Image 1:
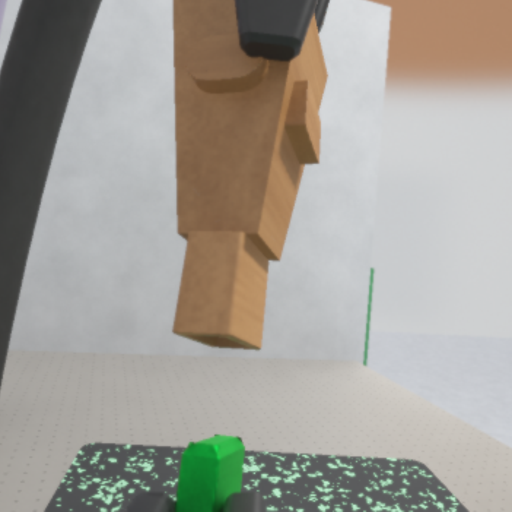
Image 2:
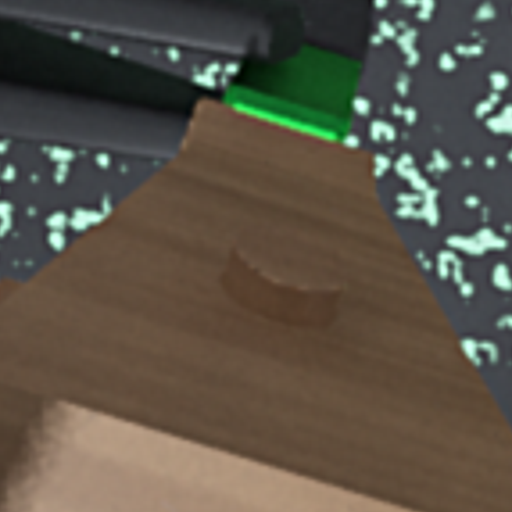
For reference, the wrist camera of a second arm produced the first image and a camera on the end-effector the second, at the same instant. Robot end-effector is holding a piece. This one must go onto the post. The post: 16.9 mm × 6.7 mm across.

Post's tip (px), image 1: [217, 439]
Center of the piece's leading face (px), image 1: [220, 342]
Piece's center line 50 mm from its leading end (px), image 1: [247, 122]
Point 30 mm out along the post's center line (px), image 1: [236, 272]
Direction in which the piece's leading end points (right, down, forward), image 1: [-0.08, 0.89, -0.44]
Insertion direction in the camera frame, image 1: [-0.08, 0.92, -0.39]
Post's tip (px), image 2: [281, 131]
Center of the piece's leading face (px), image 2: [273, 170]
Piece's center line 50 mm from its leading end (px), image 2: [224, 441]
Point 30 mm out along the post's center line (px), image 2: [247, 237]
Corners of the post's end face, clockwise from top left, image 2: [229, 94], [345, 129], [333, 168], [218, 133]
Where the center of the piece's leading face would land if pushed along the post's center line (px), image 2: [289, 119]
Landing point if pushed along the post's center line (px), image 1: [208, 437]
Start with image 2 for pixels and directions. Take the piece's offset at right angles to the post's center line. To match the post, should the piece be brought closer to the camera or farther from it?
Farther
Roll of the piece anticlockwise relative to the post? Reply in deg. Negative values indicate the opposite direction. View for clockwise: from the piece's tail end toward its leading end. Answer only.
-2.1
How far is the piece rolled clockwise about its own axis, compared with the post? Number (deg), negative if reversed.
2.1
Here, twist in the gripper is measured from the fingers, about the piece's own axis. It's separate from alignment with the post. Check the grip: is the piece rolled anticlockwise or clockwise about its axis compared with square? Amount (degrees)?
Clockwise, 17.6°
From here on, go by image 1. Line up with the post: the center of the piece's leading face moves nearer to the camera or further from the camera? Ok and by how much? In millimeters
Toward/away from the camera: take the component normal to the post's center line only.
Nearer, 1.0 mm
